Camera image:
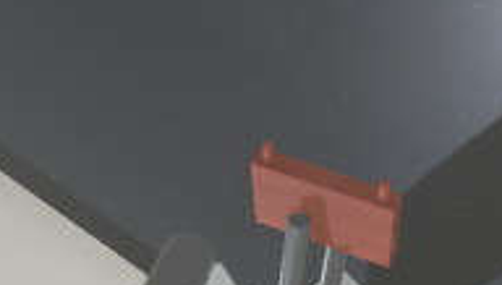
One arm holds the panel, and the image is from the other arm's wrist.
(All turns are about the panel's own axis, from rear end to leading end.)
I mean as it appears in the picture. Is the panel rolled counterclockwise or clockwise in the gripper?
counterclockwise

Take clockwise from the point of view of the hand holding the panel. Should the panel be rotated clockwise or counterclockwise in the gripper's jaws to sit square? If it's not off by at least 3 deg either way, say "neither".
counterclockwise

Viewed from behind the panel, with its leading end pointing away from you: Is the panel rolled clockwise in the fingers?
yes

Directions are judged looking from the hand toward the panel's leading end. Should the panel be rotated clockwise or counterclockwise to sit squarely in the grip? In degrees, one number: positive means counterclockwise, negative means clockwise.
+27
